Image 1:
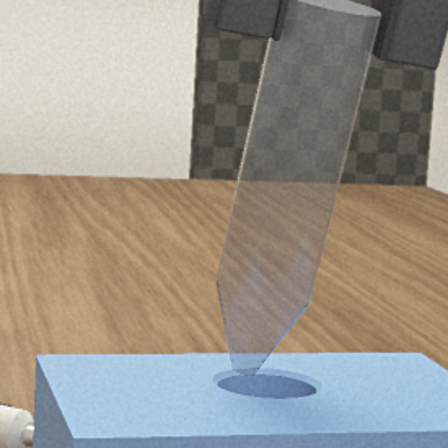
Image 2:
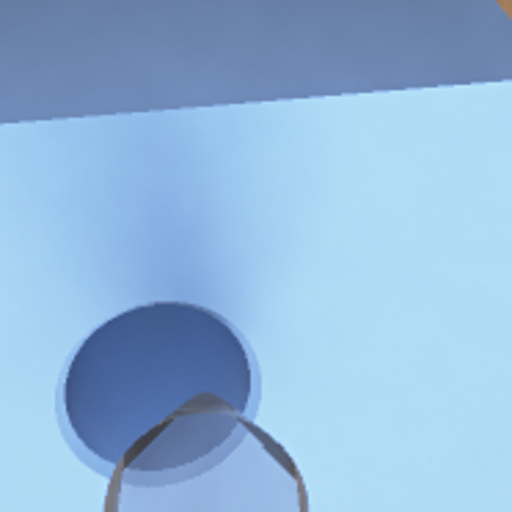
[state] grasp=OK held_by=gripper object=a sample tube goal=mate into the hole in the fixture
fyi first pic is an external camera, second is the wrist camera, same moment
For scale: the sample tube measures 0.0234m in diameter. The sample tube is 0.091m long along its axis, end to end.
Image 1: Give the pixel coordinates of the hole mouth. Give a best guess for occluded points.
(267, 382)
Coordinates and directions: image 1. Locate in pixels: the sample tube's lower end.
(243, 369)
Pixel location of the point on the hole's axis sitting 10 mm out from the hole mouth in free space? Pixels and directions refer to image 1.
(269, 342)
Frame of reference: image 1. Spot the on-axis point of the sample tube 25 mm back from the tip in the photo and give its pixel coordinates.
(266, 274)
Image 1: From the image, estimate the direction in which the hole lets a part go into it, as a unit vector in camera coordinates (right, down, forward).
[-0.06, 0.99, 0.16]
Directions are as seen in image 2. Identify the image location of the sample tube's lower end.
(206, 414)
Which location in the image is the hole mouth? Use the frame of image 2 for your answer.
(159, 395)
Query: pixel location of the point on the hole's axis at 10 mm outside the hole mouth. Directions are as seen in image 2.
(166, 451)
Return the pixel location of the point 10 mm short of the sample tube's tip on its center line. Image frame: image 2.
(206, 459)
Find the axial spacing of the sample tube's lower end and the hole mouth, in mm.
2.9 mm
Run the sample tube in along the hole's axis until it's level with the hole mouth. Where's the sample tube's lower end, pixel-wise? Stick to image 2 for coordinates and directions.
(203, 398)
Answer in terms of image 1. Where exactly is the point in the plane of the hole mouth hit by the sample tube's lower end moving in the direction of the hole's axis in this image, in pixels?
(243, 381)
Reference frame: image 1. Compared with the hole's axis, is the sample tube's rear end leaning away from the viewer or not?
No
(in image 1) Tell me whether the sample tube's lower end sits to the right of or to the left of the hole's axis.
Left
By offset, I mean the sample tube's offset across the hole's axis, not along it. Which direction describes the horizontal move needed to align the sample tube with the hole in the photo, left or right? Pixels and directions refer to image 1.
Right
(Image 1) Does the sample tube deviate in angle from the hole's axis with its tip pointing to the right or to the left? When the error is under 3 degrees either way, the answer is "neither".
Left
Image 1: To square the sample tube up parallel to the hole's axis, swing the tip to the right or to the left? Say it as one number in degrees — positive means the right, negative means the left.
+9.2
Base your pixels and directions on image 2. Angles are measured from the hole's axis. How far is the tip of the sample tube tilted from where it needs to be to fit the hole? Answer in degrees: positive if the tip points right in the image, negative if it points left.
+5.5°
